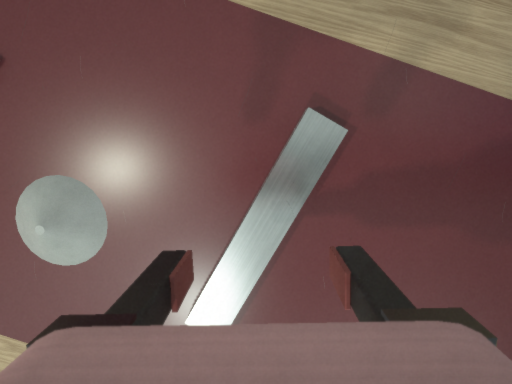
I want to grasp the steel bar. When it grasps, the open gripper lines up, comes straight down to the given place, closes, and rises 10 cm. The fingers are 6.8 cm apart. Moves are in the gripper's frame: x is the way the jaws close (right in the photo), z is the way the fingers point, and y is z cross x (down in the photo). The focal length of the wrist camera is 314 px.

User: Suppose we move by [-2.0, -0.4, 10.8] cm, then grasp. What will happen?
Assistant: A finger hits the steel bar on the way in.
